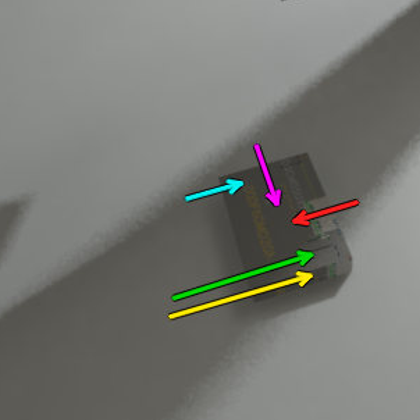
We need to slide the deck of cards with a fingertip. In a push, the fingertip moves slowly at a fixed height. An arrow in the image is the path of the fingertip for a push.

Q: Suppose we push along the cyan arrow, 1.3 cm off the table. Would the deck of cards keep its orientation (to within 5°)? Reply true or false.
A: false
